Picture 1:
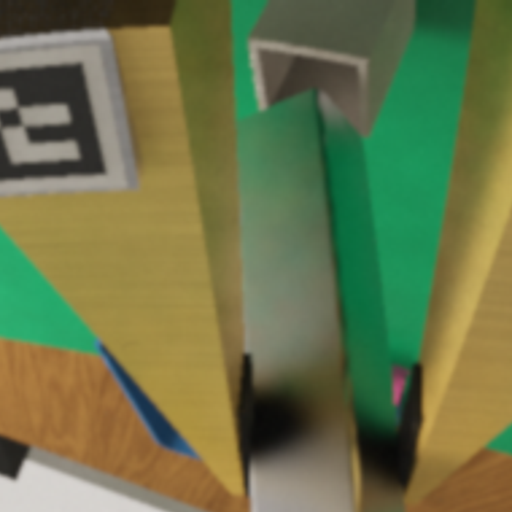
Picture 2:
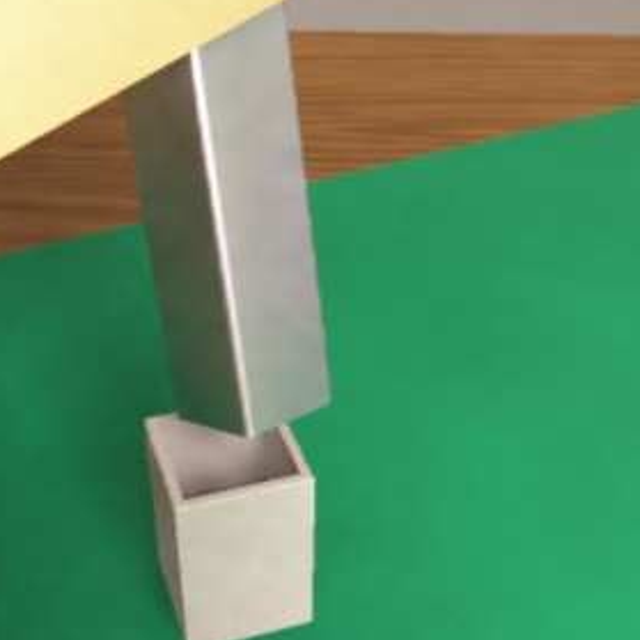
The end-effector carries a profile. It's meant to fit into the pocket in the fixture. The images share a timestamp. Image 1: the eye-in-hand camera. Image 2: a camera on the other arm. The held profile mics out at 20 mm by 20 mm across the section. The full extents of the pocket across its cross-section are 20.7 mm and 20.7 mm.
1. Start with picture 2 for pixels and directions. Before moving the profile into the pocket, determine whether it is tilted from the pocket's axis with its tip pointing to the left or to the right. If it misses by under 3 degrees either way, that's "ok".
Right
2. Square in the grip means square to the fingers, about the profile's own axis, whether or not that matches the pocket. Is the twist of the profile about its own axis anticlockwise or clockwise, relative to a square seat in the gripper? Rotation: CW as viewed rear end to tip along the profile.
Anticlockwise
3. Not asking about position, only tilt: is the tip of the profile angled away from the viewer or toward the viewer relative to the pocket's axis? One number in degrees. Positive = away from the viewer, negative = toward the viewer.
-22
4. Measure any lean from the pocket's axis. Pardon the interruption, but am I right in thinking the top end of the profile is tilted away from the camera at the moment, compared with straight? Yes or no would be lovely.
Yes
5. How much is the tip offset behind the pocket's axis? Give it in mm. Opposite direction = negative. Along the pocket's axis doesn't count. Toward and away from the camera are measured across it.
1.2
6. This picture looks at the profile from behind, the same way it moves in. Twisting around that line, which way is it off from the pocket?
Counterclockwise.
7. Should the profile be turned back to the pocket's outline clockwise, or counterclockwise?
clockwise
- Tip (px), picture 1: [299, 131]
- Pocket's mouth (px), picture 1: [310, 89]
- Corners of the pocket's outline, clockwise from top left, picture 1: [256, 47], [358, 65], [360, 131], [267, 112]
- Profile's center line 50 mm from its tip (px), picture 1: [317, 336]
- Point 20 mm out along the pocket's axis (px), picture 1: [278, 158]
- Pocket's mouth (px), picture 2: [226, 447]
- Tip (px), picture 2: [254, 409]
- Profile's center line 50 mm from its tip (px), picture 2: [211, 112]
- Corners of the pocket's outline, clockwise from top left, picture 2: [156, 422], [265, 399], [300, 474], [183, 500]
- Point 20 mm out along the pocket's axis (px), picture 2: [222, 358]
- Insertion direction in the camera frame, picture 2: [-0.01, 0.76, 0.65]
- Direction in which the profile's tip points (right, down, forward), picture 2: [0.12, 0.93, 0.33]
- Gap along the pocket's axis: 7.7 mm
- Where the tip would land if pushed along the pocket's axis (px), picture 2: [255, 441]
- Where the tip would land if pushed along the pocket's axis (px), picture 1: [311, 105]
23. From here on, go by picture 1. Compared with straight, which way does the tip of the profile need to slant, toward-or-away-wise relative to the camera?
Toward the camera
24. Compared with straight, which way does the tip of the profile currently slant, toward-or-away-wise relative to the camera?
Away from the camera
